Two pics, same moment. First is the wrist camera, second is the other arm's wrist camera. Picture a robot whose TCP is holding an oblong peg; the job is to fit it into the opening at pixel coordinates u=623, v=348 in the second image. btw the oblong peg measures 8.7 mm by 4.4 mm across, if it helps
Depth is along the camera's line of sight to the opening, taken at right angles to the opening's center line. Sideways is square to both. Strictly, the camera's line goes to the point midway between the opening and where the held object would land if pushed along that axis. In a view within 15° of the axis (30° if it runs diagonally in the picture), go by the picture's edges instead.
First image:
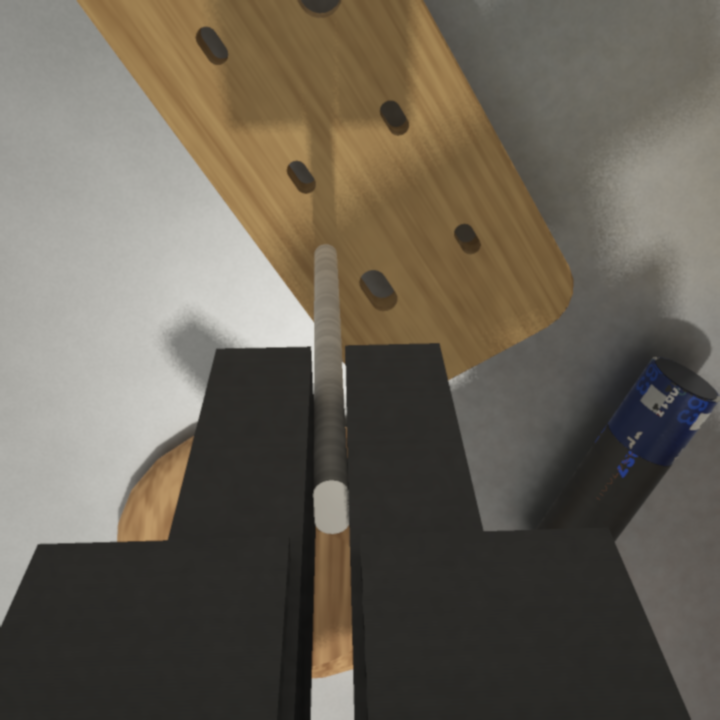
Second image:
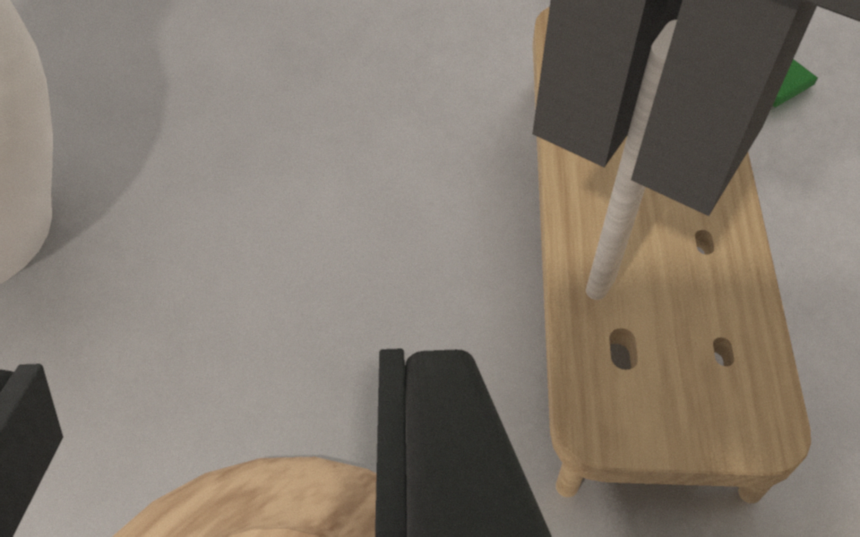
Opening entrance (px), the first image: (378, 290)
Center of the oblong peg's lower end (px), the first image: (326, 265)
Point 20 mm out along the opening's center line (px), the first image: (383, 335)
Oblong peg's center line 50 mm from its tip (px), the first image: (329, 414)
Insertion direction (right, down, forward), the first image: [-0.03, -0.48, 0.88]
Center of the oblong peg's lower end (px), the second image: (601, 283)
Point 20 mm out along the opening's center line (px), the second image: (642, 298)
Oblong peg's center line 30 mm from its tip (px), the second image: (625, 201)
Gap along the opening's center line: 5.7 mm
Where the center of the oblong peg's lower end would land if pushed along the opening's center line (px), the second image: (597, 297)
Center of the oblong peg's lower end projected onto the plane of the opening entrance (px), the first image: (326, 254)
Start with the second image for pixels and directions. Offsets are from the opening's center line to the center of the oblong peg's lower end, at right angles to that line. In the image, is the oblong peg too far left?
Yes
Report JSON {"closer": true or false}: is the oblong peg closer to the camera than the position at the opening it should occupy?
{"closer": false}
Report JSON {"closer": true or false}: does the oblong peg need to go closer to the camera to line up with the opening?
{"closer": true}
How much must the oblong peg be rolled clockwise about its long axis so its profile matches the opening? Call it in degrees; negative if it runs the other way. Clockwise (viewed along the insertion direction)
-31.4
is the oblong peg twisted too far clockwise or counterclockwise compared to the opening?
clockwise
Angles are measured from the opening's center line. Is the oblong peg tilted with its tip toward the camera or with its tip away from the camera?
It's tilted 3.0° with its tip away from the camera.
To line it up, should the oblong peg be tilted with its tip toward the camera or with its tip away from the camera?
Tilt it 3.0° with its tip toward the camera.
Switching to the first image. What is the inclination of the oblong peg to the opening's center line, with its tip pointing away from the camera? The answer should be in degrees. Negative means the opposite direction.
-2.9
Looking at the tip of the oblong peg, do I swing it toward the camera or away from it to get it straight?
Away
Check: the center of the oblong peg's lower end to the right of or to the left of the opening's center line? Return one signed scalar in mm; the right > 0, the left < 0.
-10.2
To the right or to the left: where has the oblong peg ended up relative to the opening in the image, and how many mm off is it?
To the left, 10.2 mm
